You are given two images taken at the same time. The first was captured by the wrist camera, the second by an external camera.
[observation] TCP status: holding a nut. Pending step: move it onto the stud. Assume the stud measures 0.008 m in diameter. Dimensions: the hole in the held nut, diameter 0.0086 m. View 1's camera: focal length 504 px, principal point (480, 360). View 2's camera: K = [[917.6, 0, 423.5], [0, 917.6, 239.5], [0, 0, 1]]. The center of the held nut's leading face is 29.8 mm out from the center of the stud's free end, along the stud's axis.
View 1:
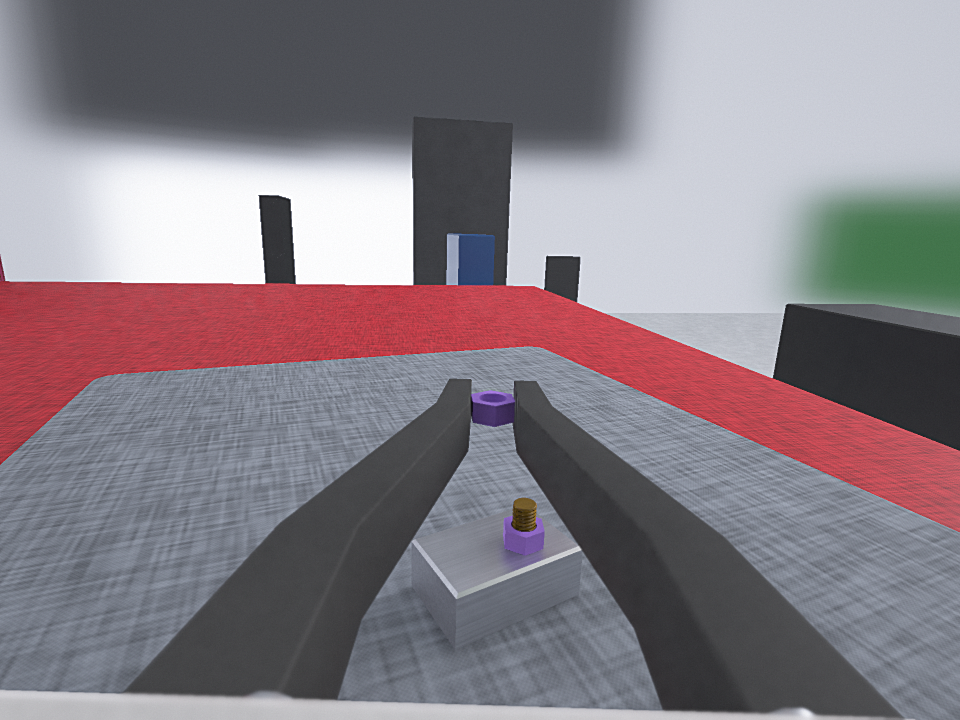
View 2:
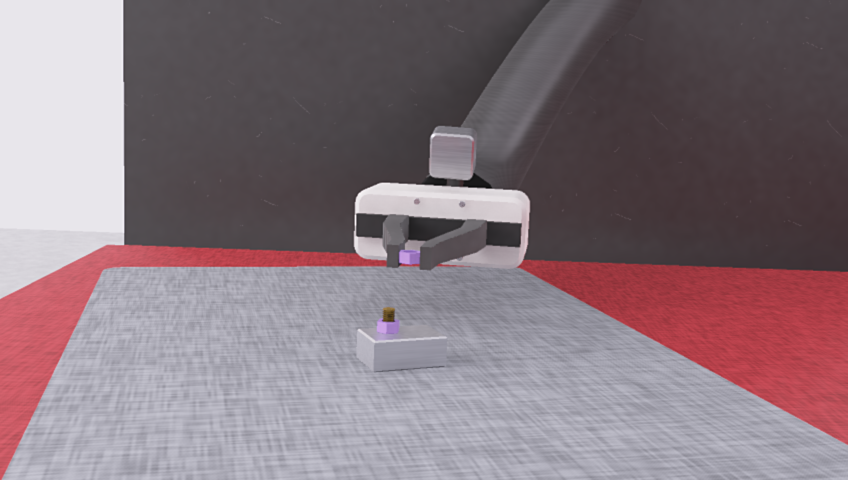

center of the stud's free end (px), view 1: (525, 503)
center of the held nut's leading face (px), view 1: (492, 418)
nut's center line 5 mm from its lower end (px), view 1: (492, 403)
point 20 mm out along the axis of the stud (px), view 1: (528, 446)
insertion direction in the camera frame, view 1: [-0.03, 0.97, 0.25]
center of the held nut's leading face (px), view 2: (410, 262)
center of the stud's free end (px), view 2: (389, 308)
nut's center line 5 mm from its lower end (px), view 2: (410, 254)
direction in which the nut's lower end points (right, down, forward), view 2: [-0.04, 0.99, 0.15]
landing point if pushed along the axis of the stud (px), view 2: (408, 309)
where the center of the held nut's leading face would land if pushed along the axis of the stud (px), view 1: (489, 504)
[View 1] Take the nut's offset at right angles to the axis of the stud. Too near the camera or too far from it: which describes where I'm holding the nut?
Too near the camera.
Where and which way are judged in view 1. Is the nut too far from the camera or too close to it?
Too close to the camera, by 2.3 mm.
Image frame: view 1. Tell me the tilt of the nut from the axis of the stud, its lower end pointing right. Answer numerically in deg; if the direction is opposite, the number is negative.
0
